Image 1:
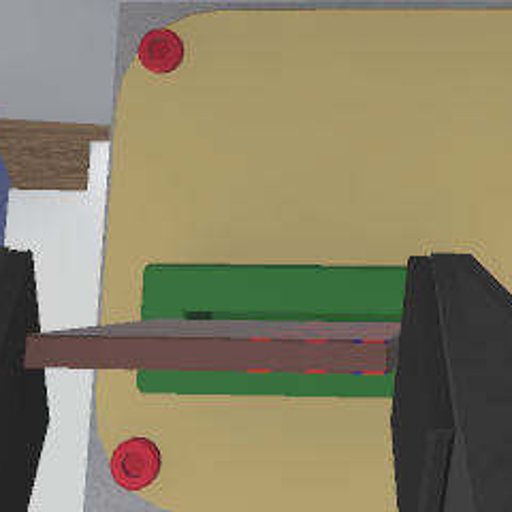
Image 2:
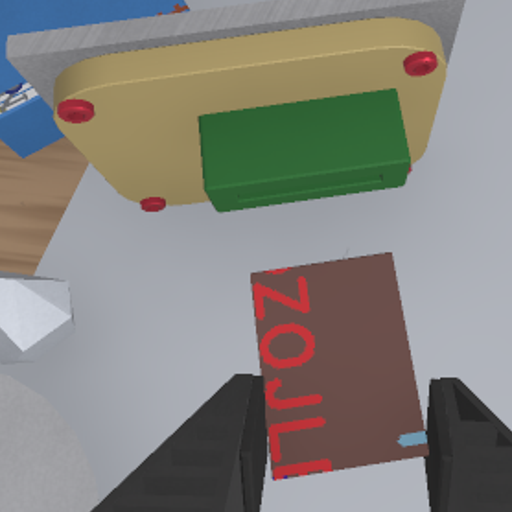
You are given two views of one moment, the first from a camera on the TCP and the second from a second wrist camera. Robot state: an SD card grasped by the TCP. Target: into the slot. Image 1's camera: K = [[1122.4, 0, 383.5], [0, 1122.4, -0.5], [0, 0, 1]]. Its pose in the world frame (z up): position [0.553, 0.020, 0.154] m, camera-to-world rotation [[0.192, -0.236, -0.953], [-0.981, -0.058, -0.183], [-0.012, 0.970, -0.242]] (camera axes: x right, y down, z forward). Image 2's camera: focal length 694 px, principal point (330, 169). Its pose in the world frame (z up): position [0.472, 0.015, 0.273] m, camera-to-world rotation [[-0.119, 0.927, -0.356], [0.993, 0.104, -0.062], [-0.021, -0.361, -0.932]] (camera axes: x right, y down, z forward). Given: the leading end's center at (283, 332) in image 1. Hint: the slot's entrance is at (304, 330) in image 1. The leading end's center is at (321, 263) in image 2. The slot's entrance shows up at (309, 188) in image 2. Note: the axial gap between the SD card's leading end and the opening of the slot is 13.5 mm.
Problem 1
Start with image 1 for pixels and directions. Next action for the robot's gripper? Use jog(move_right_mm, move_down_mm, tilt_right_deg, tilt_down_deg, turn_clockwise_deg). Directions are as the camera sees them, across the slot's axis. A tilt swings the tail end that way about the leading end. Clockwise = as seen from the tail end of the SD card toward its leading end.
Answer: jog(0.1, 0.3, 0, 0, 0)
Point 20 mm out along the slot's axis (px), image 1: (273, 339)
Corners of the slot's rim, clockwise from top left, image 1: (185, 311), (426, 314), (426, 349), (184, 344)
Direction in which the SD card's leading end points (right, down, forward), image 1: [0.07, 0.24, 0.97]
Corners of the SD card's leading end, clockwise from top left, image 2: (249, 272), (391, 251), (391, 254), (251, 275)
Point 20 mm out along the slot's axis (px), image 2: (325, 301)
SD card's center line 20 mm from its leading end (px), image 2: (339, 386)
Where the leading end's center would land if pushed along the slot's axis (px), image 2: (310, 188)
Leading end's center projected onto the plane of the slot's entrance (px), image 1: (303, 327)
